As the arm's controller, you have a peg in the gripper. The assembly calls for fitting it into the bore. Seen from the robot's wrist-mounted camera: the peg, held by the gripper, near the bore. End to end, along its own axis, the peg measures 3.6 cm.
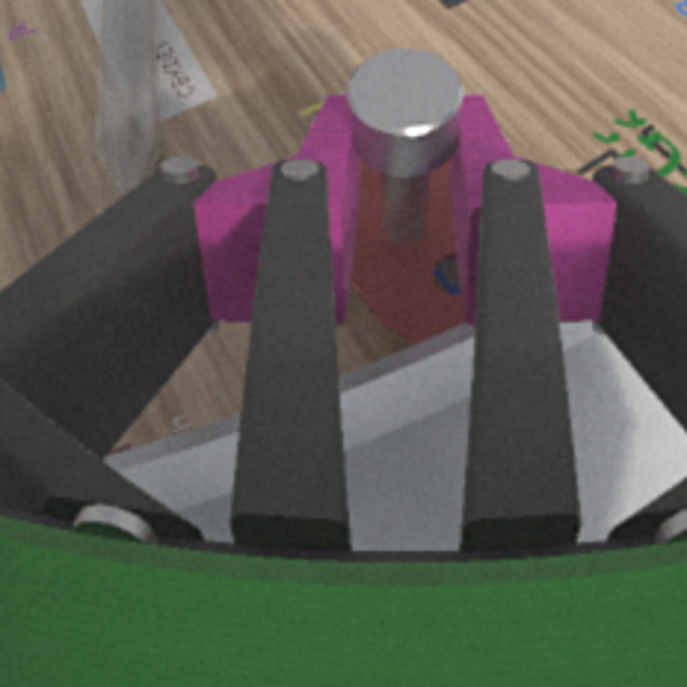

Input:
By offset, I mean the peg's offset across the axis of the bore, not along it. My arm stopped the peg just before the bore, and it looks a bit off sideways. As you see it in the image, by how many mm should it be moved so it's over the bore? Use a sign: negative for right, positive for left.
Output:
-9.2 mm
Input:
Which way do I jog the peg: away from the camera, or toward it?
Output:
toward
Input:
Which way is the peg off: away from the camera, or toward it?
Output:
away
